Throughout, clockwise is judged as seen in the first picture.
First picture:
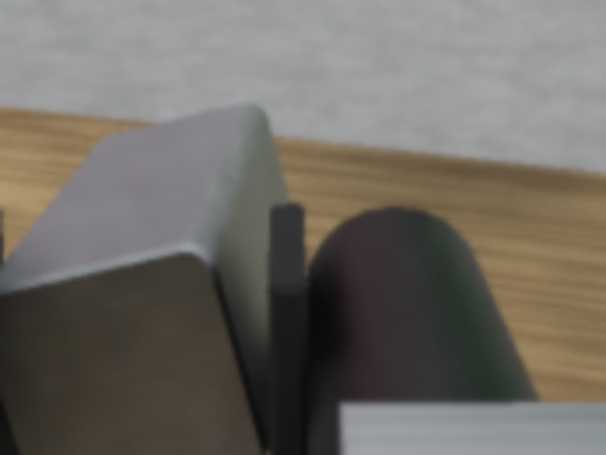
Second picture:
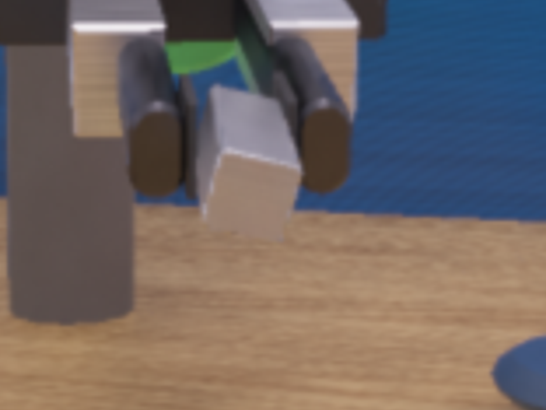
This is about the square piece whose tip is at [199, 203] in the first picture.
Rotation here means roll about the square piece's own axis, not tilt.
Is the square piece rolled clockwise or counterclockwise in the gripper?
Counterclockwise
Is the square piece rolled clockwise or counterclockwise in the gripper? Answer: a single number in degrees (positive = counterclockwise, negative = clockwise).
+14.0
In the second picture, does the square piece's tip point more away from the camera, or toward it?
Toward
